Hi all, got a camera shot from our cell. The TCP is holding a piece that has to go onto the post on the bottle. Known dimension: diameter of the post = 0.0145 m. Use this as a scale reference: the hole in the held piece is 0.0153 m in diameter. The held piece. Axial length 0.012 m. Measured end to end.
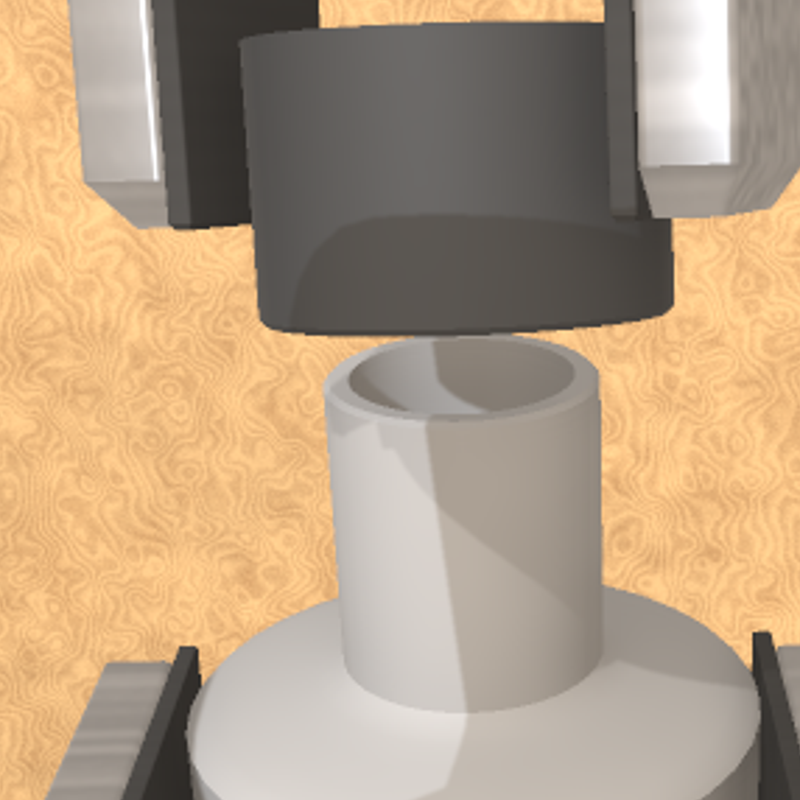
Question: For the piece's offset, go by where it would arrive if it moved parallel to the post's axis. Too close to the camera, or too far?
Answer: Too close.
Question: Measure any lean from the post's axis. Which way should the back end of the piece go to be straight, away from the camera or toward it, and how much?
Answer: Toward the camera, 13 degrees.
